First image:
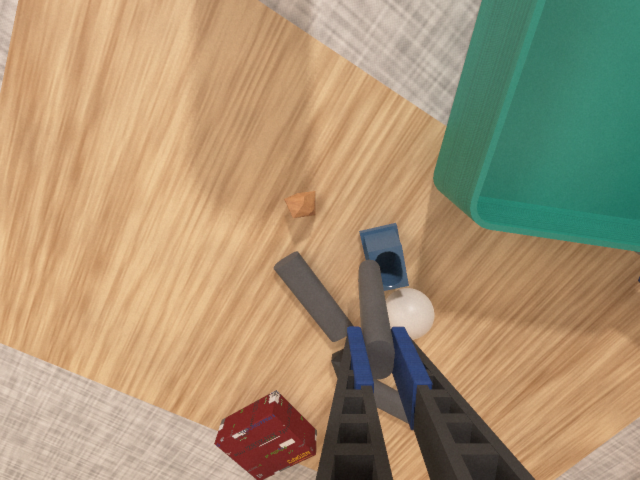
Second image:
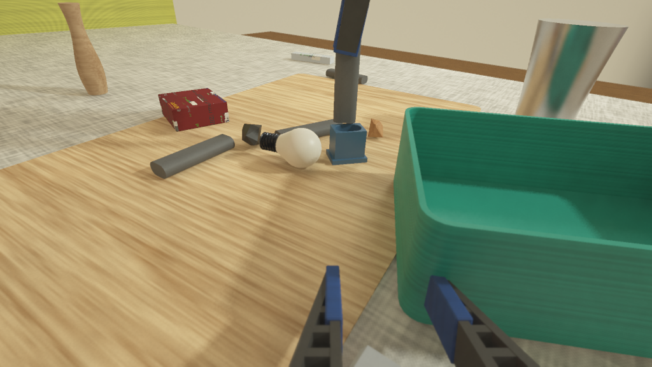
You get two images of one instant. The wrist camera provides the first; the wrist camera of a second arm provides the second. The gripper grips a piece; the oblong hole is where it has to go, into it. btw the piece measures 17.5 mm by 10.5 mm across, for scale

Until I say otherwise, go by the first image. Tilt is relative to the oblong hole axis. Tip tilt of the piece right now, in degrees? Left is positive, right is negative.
-3°
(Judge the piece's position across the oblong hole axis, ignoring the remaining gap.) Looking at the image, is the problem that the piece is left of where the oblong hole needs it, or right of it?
It's left of it.
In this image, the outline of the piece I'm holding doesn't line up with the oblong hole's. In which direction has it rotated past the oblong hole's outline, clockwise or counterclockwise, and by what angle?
Clockwise, 14°.
